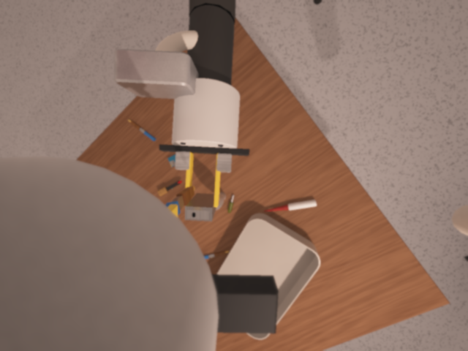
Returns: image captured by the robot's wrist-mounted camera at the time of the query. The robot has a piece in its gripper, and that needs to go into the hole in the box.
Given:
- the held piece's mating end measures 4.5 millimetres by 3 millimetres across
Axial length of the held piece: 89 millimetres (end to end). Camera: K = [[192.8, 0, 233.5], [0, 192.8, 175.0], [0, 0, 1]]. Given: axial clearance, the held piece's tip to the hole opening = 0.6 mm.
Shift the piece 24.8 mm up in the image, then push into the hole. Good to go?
Not yet. That move goes the wrong way. Roll the piece 12.9° clockwise, as seen from its tail end. Shift the piece 24.8 mm down in the image. Then slide it straight in.
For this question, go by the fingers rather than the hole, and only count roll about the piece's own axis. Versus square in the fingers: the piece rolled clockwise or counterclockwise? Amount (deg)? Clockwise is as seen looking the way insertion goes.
Can't tell exactly from this view: somewhere between 26.0° clockwise and 24.0° counterclockwise. A closer look or another angle would help.
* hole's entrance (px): (193, 214)
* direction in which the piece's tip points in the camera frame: [0.00, -0.14, 0.99]
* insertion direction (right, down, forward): [0.01, -0.14, 0.99]
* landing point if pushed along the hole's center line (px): (193, 188)
